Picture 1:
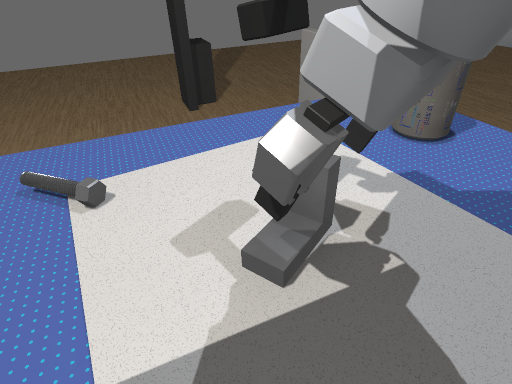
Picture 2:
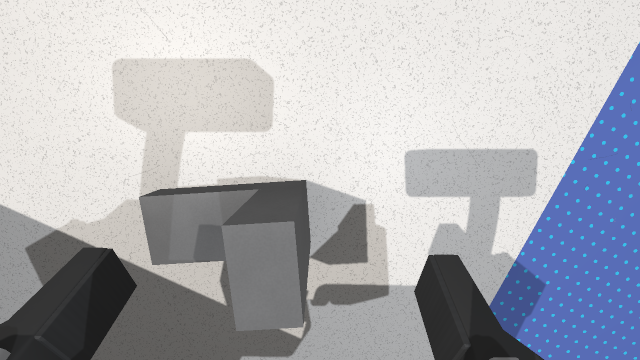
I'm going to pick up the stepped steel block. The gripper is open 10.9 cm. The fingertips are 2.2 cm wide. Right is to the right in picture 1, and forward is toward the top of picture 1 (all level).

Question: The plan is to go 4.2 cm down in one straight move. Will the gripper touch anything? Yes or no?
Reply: Yes
